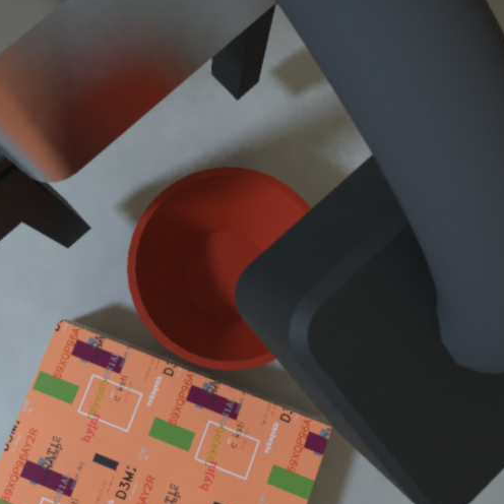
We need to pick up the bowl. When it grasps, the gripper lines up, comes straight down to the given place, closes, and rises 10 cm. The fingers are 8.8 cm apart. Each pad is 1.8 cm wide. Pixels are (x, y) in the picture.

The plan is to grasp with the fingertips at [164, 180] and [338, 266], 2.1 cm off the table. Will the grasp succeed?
Yes.
